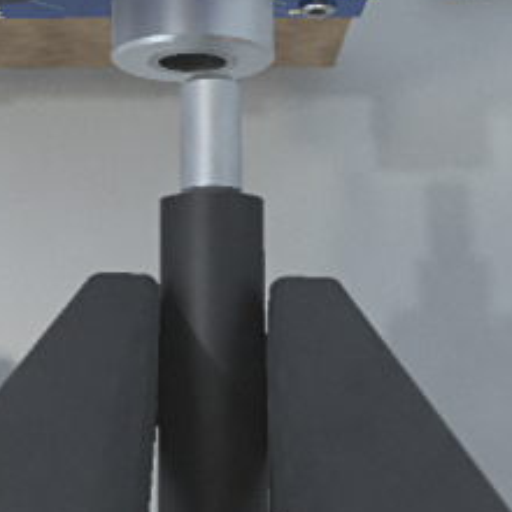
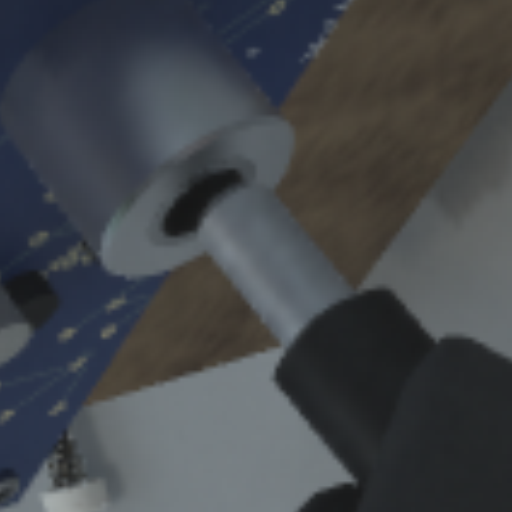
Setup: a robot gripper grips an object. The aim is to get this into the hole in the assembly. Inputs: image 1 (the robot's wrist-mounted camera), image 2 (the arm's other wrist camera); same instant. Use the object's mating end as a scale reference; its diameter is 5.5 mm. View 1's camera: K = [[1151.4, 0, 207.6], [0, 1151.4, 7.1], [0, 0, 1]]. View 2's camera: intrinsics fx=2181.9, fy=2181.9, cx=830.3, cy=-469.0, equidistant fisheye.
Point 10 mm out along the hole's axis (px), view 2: [298, 322]
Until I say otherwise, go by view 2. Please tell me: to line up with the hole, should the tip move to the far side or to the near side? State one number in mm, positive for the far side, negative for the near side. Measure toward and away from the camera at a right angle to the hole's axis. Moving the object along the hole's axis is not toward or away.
1.2
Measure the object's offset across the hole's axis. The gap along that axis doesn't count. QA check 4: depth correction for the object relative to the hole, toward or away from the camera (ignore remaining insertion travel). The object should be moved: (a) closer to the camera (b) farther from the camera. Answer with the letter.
b
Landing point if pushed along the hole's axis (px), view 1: [211, 61]
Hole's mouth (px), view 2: [202, 202]
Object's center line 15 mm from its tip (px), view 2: [375, 387]
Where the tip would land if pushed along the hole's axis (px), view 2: [211, 185]
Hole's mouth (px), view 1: [192, 62]
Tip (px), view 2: [226, 203]
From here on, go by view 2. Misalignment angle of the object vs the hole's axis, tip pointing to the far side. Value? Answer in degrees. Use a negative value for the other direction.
0
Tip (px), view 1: [211, 78]
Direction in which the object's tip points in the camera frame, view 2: [-0.68, -0.60, 0.41]
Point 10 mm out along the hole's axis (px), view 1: [192, 171]
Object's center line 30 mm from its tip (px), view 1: [212, 433]
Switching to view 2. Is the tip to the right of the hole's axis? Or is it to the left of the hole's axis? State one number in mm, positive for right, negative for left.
1.2
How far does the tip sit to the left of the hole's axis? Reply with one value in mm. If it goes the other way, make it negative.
-1.2
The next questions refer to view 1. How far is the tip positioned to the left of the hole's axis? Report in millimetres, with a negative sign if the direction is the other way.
-1.7
